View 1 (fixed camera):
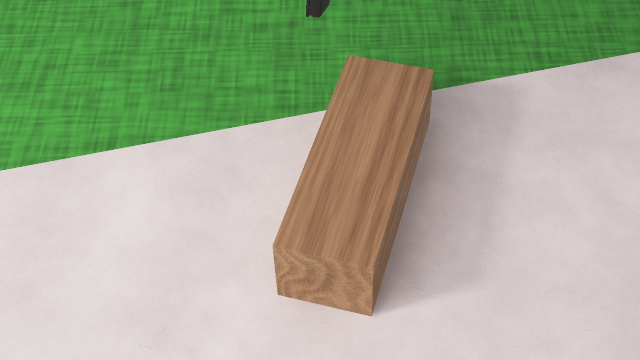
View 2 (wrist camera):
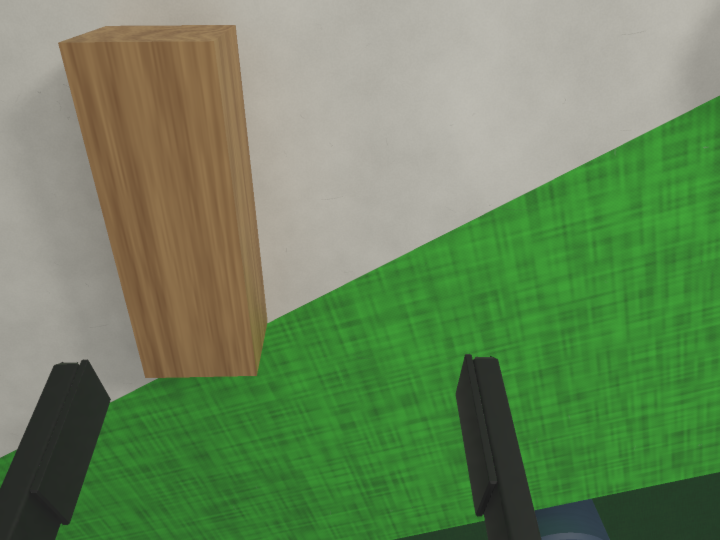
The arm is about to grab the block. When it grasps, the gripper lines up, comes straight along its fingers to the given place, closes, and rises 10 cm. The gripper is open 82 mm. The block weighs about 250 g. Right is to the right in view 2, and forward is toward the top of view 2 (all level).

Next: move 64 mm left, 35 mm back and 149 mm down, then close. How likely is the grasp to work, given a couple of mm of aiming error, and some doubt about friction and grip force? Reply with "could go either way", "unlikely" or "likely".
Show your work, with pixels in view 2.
Open fingertips: [100, 230] and [269, 228]
Their height above the table: 19 mm
Way in: clear.
The fingers overlap it by 32 mm from their tips.
Width at the pads: 56 mm
Once gripped, the pads press on it head-on.
Weight: about 250 g
Center of mass: [187, 214]
The pads can hold that.
Answer: likely

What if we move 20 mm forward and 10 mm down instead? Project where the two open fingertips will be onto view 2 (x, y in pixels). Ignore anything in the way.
[96, 280] and [459, 276]

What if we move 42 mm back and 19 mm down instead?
[158, 443] and [435, 439]

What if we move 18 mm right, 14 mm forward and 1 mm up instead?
[170, 328] and [549, 323]

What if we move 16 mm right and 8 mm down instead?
[178, 356] and [518, 352]
